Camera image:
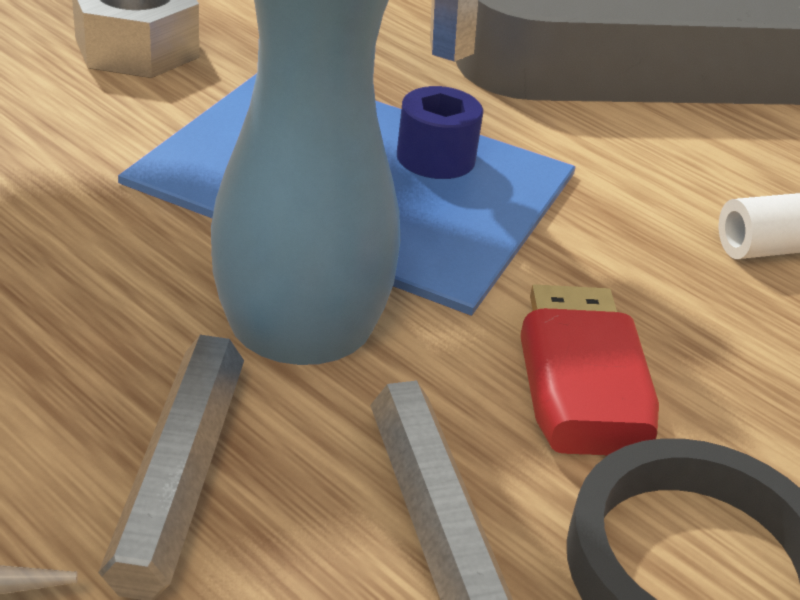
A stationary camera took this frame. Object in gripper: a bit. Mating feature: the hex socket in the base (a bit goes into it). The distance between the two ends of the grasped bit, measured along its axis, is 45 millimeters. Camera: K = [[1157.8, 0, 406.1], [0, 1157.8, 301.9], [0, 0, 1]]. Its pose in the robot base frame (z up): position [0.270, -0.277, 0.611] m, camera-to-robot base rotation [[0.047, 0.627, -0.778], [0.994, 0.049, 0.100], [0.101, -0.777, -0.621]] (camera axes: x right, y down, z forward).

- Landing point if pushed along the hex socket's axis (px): [444, 100]

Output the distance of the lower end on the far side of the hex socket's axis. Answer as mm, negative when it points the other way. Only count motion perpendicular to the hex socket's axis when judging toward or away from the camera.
1.8

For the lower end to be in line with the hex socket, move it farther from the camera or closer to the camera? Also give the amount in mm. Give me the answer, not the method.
1.8 mm closer

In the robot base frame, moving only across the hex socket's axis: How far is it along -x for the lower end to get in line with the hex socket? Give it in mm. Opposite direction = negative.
-1.8
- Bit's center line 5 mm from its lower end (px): [452, 27]
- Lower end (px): [451, 49]
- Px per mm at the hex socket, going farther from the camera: 2.4

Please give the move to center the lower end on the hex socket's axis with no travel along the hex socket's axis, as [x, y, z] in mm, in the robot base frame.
[1.8, -0.4, 0.0]

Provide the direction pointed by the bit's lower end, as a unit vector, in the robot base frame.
[-0.16, 0.08, -0.98]

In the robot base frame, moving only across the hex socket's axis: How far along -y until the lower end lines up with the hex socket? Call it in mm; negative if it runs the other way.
0.4
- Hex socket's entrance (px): [443, 104]
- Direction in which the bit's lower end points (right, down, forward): [-0.02, 0.67, 0.74]

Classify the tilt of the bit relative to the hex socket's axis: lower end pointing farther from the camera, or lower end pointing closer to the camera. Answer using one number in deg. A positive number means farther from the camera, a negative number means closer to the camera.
10
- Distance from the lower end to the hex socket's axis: 1.8 mm
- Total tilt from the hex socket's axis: 10°
